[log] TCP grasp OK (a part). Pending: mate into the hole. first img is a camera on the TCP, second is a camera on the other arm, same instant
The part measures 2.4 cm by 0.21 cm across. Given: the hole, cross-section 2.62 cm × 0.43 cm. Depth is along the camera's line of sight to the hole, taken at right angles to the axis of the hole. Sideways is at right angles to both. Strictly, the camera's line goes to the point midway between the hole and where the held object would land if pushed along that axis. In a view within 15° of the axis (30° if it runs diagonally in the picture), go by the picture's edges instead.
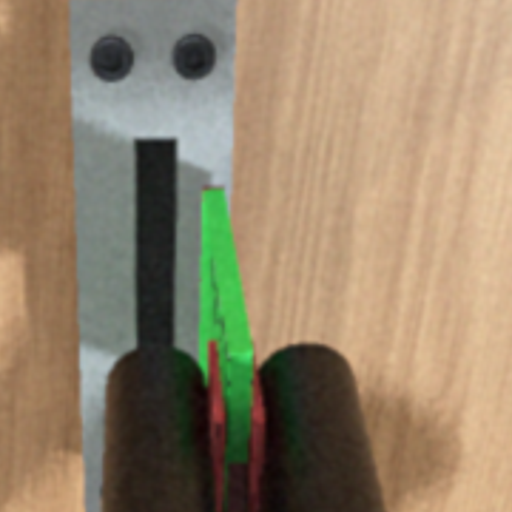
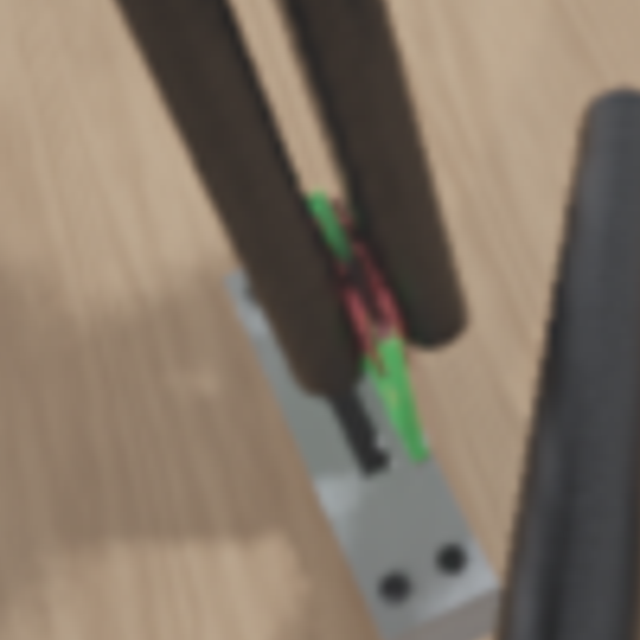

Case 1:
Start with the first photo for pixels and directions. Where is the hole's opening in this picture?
(155, 258)
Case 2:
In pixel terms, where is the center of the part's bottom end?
(210, 292)
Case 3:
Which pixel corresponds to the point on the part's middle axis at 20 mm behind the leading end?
(225, 397)
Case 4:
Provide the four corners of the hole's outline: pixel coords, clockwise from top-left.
(134, 138), (177, 137), (175, 368), (136, 369)
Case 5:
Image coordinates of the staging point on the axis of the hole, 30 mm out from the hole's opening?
(159, 409)
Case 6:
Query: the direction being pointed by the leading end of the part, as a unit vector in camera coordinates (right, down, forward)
[0.01, -0.61, 0.80]
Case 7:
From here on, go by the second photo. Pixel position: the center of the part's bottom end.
(387, 390)
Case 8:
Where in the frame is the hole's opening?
(343, 396)
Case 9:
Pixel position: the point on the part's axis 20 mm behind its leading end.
(365, 316)
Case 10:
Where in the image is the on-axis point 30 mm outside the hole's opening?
(292, 279)
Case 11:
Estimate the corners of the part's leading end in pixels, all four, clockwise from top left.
(347, 325), (361, 319), (429, 459), (415, 465)
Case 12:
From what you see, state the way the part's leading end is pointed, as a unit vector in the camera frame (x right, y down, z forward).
[-0.01, 0.54, 0.84]
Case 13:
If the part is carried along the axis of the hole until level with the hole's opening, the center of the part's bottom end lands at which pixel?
(389, 396)
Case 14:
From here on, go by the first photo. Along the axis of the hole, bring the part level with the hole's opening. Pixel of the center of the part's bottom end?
(209, 284)
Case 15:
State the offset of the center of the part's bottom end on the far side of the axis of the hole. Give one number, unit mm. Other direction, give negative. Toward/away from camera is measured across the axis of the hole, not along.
3.4
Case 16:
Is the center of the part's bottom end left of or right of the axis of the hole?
Right
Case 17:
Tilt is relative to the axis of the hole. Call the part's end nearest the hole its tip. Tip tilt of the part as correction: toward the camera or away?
As correction, the tip should be tilted 2.0° away from the camera.
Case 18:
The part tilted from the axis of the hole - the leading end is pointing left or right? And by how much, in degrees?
1.8° left
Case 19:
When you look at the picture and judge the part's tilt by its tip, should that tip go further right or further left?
The tip should go further right.
